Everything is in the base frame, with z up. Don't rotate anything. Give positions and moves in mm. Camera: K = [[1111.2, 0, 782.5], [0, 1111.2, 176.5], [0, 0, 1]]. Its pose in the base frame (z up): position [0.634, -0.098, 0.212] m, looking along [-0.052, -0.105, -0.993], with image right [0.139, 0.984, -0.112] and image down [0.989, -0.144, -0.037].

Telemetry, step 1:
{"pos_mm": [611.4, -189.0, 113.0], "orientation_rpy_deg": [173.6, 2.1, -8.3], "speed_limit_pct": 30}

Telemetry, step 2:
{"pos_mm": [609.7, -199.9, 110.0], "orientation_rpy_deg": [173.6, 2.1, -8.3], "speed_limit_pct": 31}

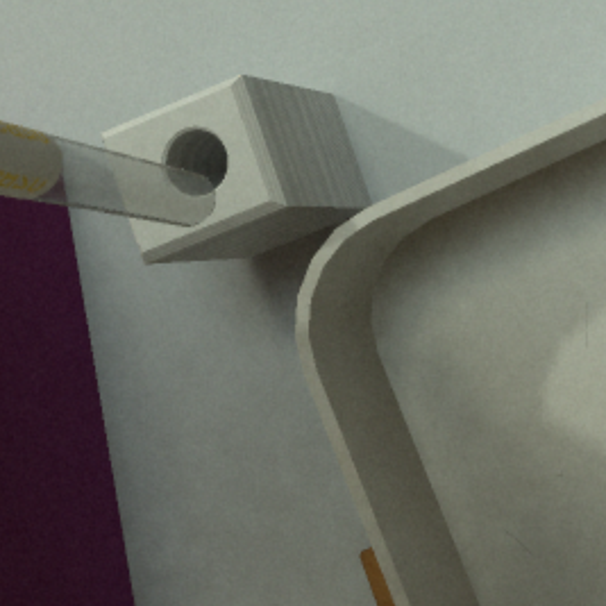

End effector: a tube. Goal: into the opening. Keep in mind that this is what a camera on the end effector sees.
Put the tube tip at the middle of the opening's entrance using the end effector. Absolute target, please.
[601.0, -212.8, 88.9]

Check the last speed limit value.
31%
